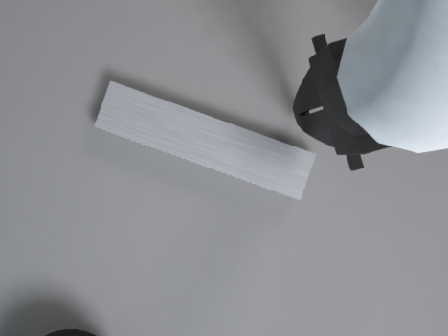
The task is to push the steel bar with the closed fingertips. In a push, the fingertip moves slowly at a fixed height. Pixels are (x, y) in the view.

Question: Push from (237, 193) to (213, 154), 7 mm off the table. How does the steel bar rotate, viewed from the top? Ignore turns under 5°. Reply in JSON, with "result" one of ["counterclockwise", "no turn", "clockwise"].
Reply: {"result": "counterclockwise"}
